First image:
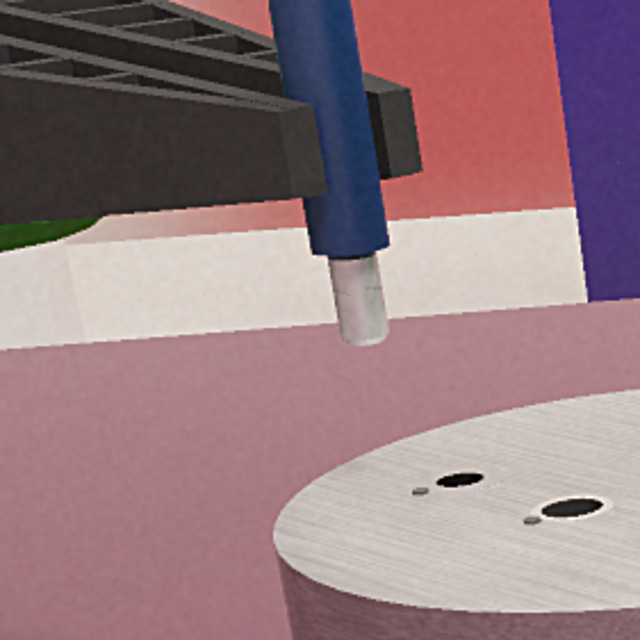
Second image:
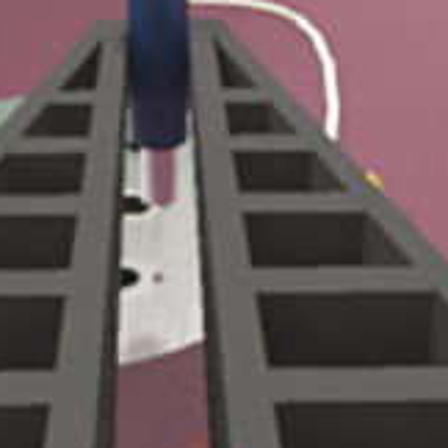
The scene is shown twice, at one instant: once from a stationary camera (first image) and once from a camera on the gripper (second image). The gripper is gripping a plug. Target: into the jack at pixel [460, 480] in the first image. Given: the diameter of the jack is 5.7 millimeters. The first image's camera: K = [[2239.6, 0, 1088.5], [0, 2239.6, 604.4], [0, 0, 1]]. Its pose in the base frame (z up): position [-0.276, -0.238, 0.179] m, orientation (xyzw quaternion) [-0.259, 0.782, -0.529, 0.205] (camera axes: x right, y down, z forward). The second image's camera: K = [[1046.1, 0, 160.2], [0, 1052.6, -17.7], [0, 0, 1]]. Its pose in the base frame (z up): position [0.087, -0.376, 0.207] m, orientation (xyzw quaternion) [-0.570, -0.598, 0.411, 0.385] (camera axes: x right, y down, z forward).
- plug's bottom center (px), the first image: (366, 341)
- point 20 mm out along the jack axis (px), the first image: (434, 317)
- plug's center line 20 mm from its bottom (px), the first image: (337, 170)
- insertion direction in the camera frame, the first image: [0.05, 0.93, 0.36]
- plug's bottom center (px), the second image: (159, 200)
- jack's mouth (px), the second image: (123, 278)
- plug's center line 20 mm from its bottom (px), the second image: (158, 81)
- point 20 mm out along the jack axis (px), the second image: (120, 170)
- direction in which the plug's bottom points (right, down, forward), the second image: [0.01, 0.93, 0.37]
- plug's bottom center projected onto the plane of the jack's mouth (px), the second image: (160, 298)
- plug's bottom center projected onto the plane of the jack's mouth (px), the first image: (390, 488)
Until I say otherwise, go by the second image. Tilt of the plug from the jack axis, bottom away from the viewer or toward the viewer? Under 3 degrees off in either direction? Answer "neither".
neither
